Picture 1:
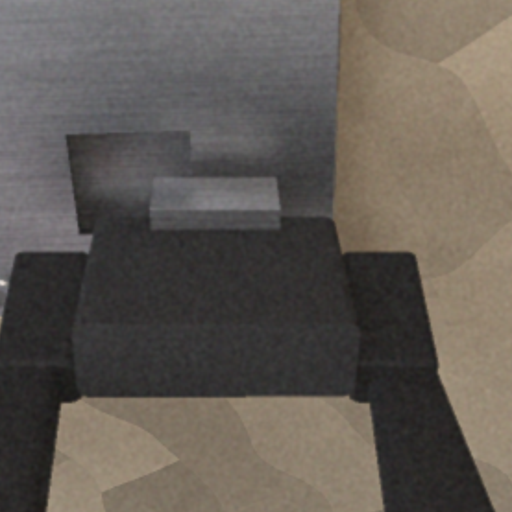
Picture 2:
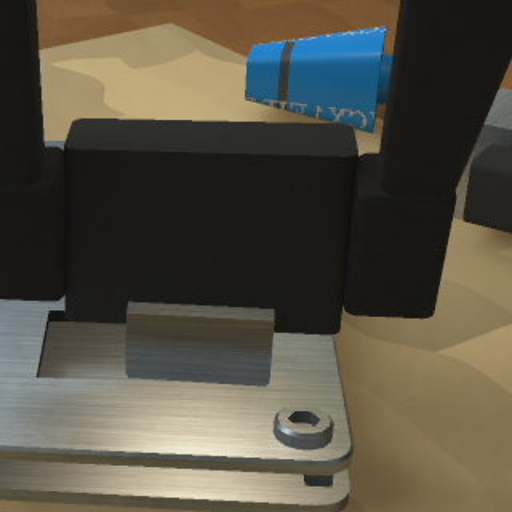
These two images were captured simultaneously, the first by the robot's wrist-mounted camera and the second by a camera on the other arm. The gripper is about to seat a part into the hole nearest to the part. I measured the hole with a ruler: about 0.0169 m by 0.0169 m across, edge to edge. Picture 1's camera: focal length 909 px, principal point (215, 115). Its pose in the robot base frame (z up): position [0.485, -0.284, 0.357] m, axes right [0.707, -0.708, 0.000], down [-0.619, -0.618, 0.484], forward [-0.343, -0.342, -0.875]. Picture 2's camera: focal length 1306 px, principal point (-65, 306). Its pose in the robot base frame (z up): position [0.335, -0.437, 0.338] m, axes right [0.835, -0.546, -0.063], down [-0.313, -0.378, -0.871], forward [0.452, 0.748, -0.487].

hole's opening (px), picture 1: (132, 184)
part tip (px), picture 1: (214, 226)
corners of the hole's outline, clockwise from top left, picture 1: (65, 134), (189, 130), (195, 231), (79, 235)
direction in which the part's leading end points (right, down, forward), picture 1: [-0.01, -0.45, 0.90]
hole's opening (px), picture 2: (108, 344)
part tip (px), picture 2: (198, 350)
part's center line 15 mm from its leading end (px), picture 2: (204, 237)
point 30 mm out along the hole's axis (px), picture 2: (108, 125)
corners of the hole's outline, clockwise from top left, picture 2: (48, 310), (175, 313), (174, 382), (36, 377)
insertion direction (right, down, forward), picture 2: [0.06, 0.87, 0.49]
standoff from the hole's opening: 3 mm
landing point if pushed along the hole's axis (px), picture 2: (197, 370)
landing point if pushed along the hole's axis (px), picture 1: (214, 214)
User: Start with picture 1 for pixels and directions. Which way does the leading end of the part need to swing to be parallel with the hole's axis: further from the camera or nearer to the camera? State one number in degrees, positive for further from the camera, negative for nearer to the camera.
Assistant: -3
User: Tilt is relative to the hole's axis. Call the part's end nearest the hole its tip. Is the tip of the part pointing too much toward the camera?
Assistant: No
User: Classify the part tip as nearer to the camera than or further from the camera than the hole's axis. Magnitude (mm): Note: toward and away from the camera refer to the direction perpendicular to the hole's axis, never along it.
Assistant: 4 mm further
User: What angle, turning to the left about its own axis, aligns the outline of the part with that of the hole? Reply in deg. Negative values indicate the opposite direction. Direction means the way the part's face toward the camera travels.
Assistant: 2
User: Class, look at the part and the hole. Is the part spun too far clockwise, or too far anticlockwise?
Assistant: clockwise
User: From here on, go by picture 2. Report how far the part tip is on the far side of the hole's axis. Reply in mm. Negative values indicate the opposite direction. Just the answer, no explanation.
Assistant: -6
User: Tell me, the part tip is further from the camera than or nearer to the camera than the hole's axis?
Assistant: nearer
